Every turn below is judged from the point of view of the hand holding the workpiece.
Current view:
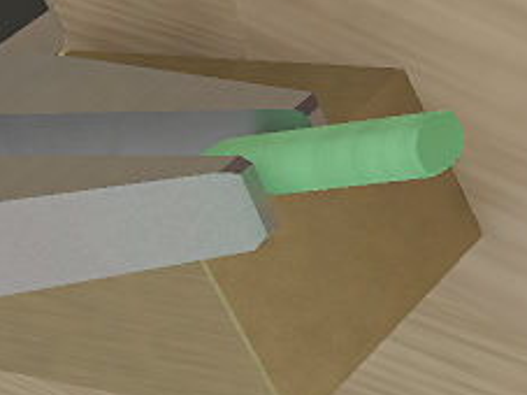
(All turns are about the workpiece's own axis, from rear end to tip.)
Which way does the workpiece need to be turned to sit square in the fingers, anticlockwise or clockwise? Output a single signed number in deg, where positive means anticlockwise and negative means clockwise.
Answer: -10.6
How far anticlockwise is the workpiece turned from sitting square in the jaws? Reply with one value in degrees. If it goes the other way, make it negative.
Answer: +10.6
